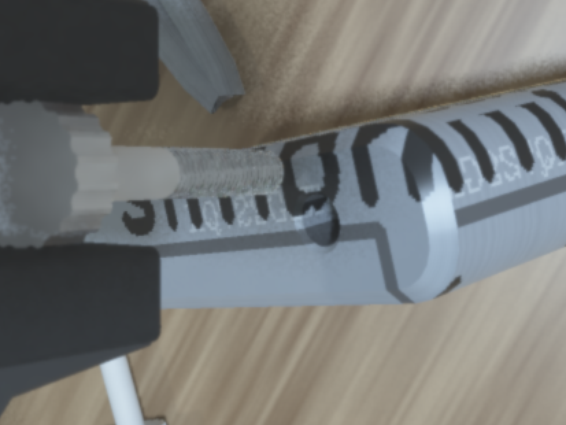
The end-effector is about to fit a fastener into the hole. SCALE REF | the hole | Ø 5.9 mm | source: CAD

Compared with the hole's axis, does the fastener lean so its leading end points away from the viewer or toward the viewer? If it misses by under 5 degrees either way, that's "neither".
away

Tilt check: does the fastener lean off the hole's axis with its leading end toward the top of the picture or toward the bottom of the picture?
down

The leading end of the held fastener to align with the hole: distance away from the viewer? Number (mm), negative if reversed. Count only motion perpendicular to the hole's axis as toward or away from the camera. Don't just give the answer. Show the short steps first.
Leading end at (264, 172), hole at (316, 221)
Gap along the axis ≈ 2.3 mm
Pushed straight in, it lands at (280, 168)
Its miss has a component of 21.2 px away from the viewer
Scale that way ≈ 6.1 px/mm
Offset = 21.2 / 6.1 = 3.5 mm
Answer: -3.5

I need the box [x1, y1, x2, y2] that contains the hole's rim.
[297, 195, 336, 248]

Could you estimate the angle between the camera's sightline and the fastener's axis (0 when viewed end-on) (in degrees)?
29 degrees

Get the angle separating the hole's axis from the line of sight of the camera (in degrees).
48 degrees

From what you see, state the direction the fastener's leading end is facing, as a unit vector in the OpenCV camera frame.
[0.53, 0.00, 0.85]

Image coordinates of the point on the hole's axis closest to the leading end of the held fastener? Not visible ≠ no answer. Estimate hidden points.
(301, 226)

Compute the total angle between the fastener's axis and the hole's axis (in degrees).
22 degrees
